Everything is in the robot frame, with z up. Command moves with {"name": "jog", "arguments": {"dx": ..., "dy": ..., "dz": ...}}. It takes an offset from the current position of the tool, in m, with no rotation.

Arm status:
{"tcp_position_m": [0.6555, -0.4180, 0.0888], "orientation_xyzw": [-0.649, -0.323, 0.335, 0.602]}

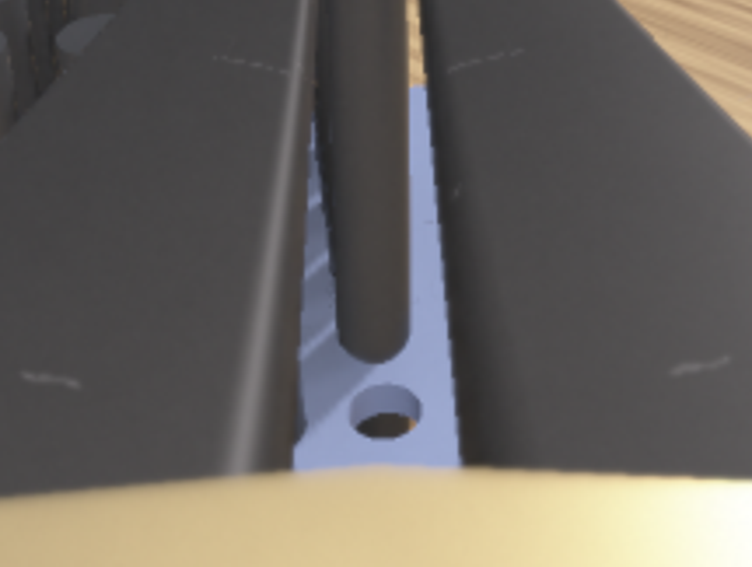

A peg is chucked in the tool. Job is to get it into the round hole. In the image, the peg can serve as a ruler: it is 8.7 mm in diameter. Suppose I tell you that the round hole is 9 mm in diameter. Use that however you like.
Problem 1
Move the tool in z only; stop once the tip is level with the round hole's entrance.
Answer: {"name": "jog", "arguments": {"dx": 0.0000, "dy": 0.0000, "dz": -0.0112}}
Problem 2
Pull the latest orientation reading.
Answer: [-0.649, -0.323, 0.335, 0.602]
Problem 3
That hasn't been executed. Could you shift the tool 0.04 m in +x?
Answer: {"name": "jog", "arguments": {"dx": 0.0400, "dy": 0.0000, "dz": 0.0000}}
